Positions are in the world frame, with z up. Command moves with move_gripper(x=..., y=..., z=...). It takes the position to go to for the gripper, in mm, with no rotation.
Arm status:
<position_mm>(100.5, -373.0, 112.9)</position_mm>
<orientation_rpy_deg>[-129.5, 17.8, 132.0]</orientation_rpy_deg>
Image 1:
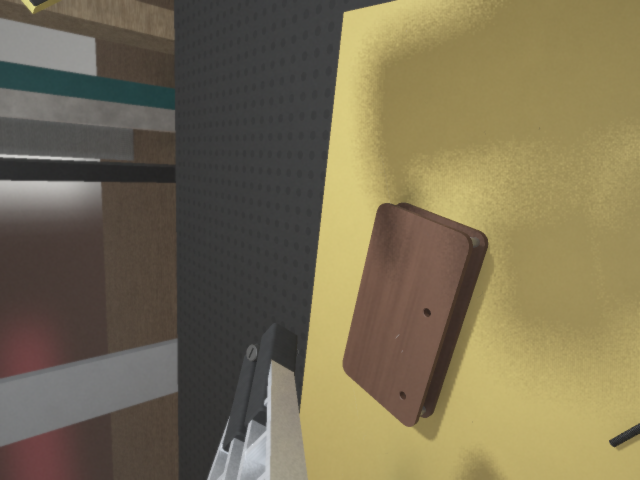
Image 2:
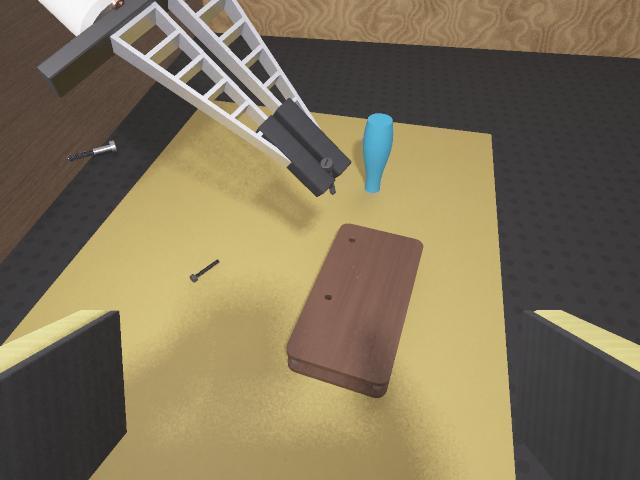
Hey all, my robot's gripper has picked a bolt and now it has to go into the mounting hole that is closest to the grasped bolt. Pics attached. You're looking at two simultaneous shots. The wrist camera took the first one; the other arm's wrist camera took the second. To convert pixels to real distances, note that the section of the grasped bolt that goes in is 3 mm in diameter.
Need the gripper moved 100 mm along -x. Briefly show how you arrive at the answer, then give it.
Now at (100.5, -373.0, 112.9)
Move by (-100.0, 0.0, 0.0)
x: 100.5 - 100.0 = 0.5
y: -373.0 + 0.0 = -373.0
z: 112.9 + 0.0 = 112.9
=> move_gripper(x=0.5, y=-373.0, z=112.9)
